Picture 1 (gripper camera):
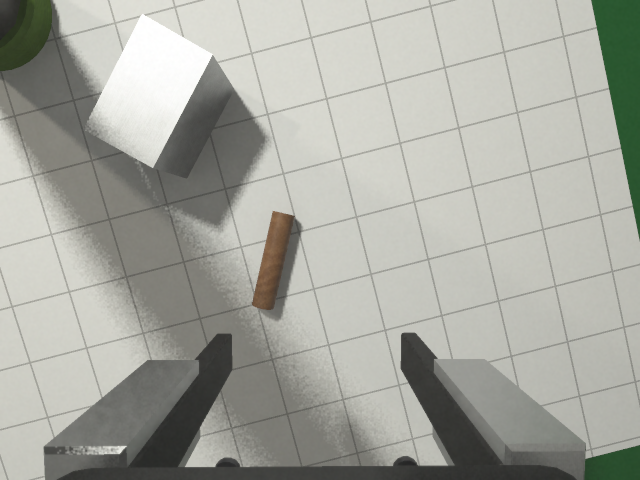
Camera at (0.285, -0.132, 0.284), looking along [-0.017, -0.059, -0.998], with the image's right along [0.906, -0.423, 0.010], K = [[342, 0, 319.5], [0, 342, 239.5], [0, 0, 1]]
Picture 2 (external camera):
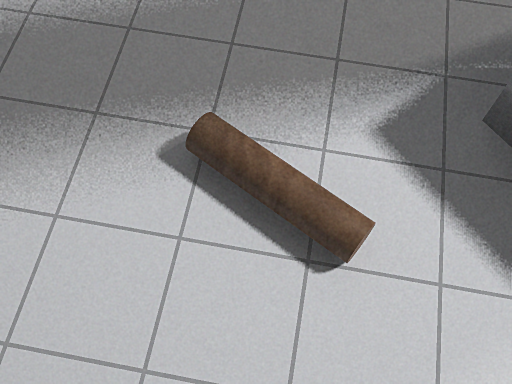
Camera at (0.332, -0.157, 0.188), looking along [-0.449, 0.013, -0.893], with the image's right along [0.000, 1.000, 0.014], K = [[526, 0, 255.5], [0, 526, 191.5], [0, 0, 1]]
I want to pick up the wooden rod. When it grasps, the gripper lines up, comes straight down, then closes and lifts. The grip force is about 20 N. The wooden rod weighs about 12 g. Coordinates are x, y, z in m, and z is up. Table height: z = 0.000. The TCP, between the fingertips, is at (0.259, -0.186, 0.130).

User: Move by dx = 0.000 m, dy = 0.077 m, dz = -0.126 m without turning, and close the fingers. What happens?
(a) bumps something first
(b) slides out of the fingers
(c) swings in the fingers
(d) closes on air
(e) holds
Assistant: e
